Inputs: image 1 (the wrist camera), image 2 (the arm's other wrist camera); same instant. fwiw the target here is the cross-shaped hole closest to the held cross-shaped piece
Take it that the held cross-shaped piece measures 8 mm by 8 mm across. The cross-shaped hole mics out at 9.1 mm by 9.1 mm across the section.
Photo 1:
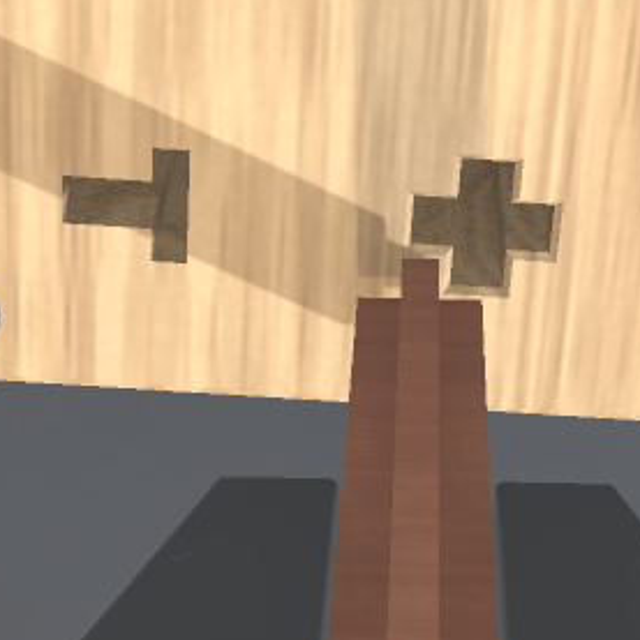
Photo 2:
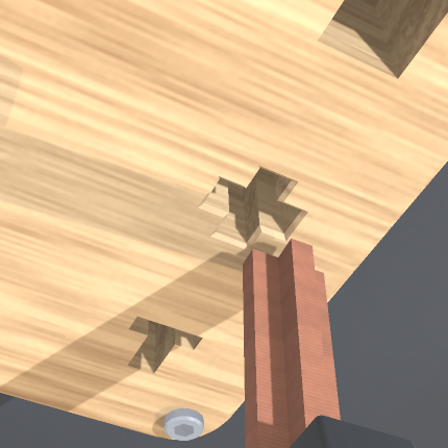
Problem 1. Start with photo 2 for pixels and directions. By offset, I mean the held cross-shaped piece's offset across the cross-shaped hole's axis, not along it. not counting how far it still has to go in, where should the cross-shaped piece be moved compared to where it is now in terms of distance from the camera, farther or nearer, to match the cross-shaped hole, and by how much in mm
nearer, 6.0 mm
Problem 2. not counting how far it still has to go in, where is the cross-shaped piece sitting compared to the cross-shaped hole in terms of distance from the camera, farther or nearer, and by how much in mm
farther, 6.0 mm
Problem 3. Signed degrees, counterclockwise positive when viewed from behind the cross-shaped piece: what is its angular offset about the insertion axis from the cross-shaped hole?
+3
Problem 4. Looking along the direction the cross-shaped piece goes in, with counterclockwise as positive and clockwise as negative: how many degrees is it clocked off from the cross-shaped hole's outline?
3°
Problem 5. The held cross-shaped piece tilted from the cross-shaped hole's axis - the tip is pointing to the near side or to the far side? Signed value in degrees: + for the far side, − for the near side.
0
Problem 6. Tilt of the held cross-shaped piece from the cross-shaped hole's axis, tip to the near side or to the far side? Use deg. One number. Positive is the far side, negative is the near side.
0
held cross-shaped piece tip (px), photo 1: (419, 312)
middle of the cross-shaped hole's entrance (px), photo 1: (482, 227)
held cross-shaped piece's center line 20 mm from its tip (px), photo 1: (416, 474)
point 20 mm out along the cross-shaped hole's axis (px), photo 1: (494, 384)
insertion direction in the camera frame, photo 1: [0.00, -0.42, 0.91]
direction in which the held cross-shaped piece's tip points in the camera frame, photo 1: [0.01, -0.40, 0.92]
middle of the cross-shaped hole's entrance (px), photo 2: (253, 209)
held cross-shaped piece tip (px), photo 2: (283, 265)
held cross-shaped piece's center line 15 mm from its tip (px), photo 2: (290, 382)
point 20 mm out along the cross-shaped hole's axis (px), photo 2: (265, 366)
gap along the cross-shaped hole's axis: 2.0 mm
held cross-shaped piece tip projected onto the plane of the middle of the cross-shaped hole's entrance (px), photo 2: (281, 252)
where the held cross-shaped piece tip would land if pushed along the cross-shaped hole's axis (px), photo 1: (419, 297)
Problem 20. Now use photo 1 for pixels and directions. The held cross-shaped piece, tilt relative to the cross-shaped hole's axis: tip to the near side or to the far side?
far side
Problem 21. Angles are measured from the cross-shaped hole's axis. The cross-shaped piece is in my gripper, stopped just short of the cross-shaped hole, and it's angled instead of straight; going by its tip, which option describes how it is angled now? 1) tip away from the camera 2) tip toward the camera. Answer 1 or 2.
1
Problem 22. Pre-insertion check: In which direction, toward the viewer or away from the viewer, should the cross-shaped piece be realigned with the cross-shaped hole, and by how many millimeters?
Toward the viewer, 4.9 mm
